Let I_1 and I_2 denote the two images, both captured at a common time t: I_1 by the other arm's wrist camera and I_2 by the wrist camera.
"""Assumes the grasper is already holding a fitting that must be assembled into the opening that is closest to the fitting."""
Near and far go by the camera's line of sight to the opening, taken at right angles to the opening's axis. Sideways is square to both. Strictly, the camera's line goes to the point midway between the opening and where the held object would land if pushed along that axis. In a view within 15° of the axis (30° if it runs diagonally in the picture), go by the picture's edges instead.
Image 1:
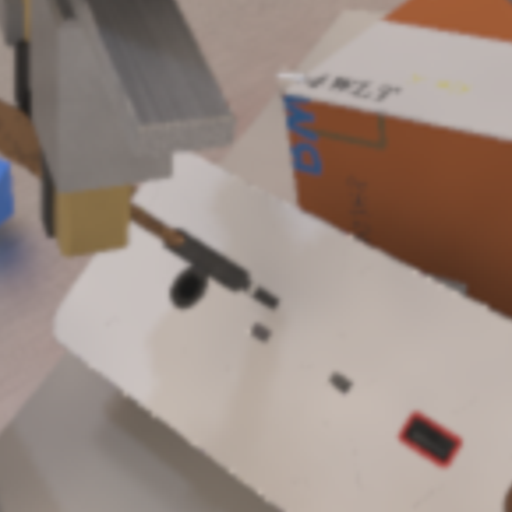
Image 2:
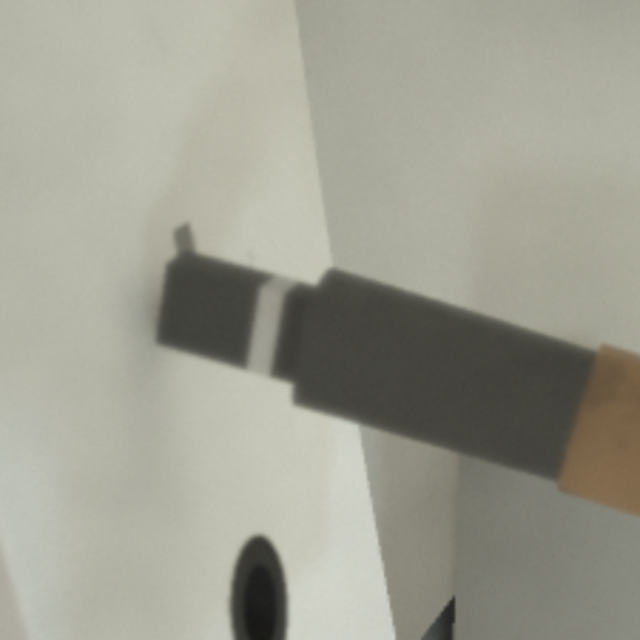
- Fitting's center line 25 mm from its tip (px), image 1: (187, 247)
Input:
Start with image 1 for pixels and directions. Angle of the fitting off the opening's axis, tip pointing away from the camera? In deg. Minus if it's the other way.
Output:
-20.8
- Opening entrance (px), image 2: (189, 267)
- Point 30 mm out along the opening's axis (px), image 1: (178, 283)
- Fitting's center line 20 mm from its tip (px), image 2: (449, 377)
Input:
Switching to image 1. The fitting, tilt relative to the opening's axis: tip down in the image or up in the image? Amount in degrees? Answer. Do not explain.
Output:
0.5° down
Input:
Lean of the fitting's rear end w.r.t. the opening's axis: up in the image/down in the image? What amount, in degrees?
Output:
0.5° up
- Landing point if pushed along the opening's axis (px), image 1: (276, 305)
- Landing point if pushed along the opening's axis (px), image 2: (146, 299)
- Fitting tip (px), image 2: (168, 296)
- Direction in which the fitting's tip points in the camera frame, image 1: [0.66, 0.52, 0.54]
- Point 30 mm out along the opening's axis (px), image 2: (603, 231)
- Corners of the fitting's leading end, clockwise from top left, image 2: (165, 261), (183, 249), (172, 329), (154, 344)
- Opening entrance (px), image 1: (260, 332)
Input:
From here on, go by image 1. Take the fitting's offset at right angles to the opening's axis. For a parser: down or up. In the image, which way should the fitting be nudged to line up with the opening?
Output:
down
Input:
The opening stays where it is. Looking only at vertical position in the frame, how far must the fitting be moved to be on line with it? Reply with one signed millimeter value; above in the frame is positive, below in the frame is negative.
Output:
-7.3 mm
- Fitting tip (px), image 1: (272, 302)
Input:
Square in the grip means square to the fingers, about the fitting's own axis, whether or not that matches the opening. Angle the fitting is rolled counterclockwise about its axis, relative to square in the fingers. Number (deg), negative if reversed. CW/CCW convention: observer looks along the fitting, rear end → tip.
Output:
29.7
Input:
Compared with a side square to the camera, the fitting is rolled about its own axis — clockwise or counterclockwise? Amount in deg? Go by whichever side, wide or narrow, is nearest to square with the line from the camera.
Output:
Unclear from this view: somewhere between 31.0° clockwise and 12.0° counterclockwise. I'd look again from closer, or from another side.
